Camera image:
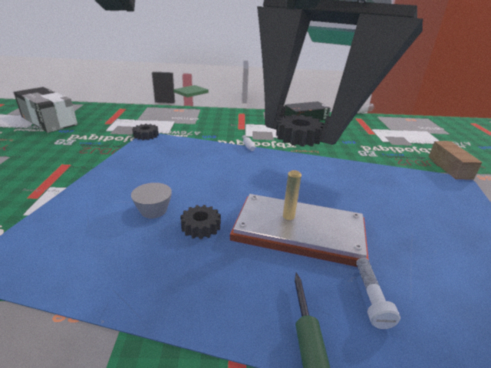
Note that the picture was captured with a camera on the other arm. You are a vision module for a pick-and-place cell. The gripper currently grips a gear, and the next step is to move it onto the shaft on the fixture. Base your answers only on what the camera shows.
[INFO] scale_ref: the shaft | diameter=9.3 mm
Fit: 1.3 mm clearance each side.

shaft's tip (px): (295, 172)
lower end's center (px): (298, 137)
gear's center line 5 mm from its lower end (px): (300, 129)
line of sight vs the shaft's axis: 61.6 degrees
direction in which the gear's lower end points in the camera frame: [-0.04, 0.85, 0.52]
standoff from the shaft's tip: 26.4 mm
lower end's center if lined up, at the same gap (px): (300, 136)
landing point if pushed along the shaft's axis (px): (293, 173)
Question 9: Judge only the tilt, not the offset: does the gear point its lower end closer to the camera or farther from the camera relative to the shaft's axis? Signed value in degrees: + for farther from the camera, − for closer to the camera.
0.0
